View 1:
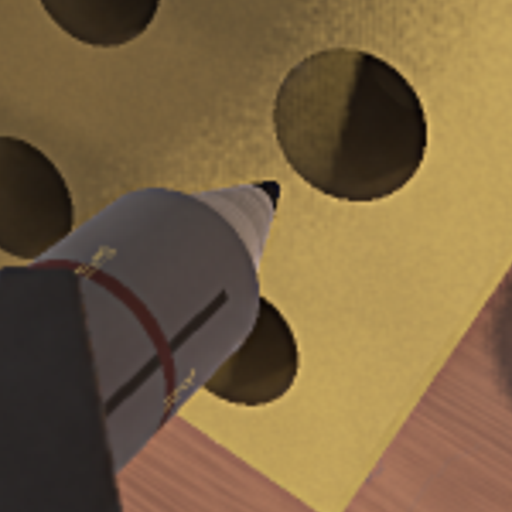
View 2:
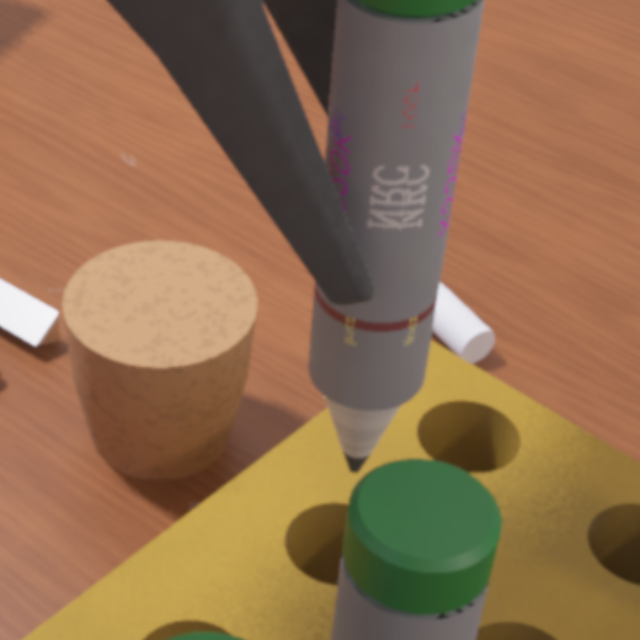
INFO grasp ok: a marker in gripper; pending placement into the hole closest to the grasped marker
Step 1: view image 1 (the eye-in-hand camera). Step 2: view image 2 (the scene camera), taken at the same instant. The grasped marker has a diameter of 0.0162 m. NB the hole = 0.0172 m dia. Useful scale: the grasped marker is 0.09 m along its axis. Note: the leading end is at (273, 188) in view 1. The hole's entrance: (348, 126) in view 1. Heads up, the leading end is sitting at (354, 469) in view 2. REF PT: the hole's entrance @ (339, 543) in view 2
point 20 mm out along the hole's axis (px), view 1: (269, 199)
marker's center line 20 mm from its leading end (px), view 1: (176, 273)
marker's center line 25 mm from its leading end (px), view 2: (368, 347)
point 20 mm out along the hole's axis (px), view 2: (350, 455)
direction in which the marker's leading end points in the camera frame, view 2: [0.04, 0.71, 0.70]
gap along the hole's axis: 17.3 mm
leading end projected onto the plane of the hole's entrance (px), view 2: (344, 544)
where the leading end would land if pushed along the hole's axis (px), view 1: (340, 126)

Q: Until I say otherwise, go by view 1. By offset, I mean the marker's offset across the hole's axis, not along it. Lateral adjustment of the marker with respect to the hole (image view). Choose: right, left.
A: Right

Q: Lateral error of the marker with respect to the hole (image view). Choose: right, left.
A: Left

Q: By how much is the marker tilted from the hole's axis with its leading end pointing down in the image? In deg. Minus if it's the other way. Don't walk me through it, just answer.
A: 1

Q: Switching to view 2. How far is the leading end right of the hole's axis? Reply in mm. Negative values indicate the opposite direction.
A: 0.9
